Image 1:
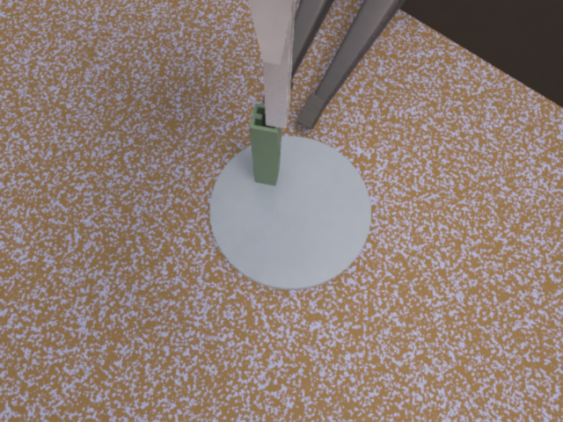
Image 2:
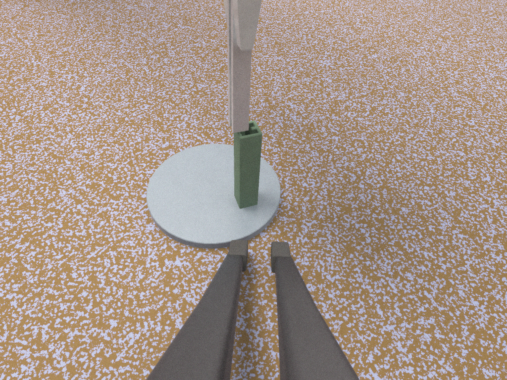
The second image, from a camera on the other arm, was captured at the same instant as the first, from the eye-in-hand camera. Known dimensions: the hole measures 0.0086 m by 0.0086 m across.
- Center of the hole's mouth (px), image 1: (266, 117)
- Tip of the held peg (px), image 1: (277, 118)
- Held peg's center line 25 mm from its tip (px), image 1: (277, 78)
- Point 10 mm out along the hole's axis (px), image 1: (266, 102)
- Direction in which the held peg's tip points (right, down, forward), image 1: [-0.01, 0.32, 0.95]
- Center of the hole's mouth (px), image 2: (247, 128)
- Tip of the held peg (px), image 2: (238, 126)
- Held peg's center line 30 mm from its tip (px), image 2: (239, 70)
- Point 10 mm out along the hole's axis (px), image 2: (248, 112)
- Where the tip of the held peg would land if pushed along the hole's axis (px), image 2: (238, 129)
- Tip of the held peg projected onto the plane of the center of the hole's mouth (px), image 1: (277, 120)

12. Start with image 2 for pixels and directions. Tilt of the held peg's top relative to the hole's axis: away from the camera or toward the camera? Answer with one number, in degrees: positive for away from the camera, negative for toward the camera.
+1.0

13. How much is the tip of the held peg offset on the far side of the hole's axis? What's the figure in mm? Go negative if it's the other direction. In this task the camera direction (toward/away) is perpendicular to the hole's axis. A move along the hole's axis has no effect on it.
-0.8

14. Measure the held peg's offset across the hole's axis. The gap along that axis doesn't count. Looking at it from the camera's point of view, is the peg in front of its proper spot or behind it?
front

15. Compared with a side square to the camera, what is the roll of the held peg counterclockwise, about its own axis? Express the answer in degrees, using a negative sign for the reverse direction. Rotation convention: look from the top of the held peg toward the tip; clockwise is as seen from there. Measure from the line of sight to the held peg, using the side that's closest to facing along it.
+18.0

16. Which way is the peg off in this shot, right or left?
It's off to the left.

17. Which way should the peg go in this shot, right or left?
It should go right.
